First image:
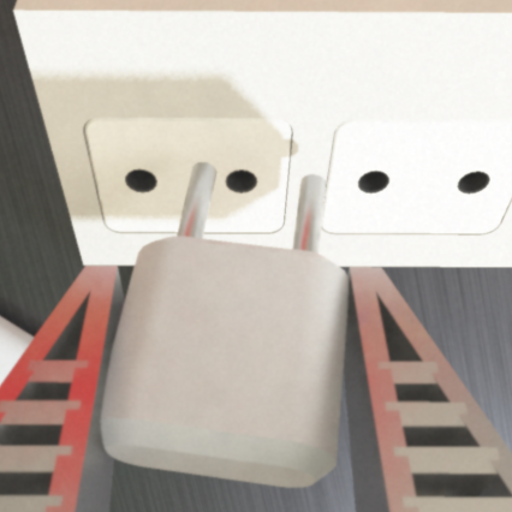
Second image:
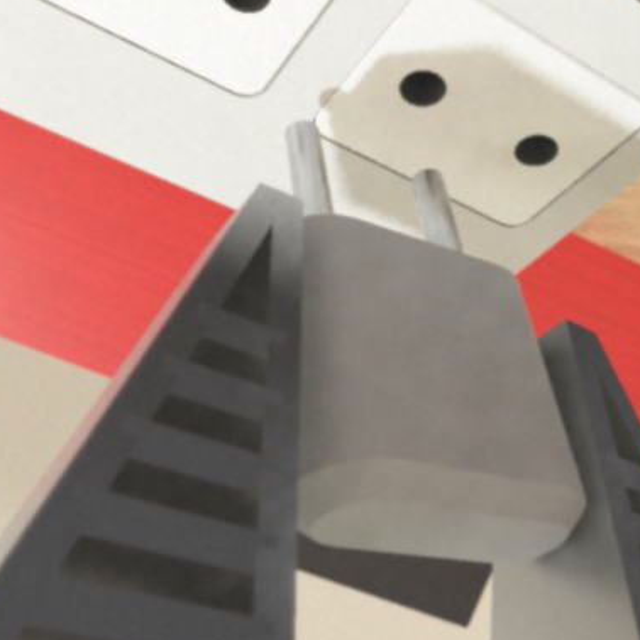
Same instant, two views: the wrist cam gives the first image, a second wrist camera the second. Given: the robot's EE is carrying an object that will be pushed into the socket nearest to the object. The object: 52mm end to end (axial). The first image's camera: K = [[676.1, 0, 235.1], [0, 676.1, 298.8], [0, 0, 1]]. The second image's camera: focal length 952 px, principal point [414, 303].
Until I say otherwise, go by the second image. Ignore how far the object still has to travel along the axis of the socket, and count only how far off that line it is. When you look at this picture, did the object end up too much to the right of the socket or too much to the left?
left
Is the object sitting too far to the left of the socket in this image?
Yes
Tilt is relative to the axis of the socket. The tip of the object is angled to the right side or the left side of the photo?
It is angled to the left side.
